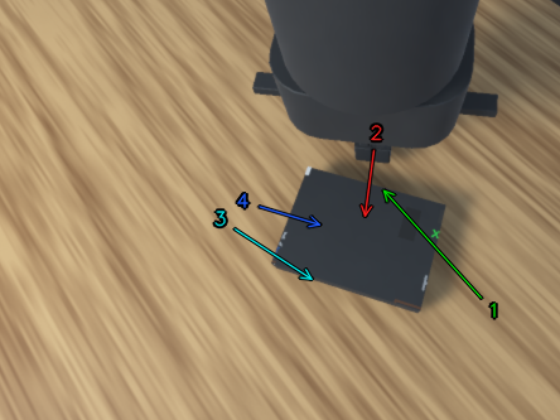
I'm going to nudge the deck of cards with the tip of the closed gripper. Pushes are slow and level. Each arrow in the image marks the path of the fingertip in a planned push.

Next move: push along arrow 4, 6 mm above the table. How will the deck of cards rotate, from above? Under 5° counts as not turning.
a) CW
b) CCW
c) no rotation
c
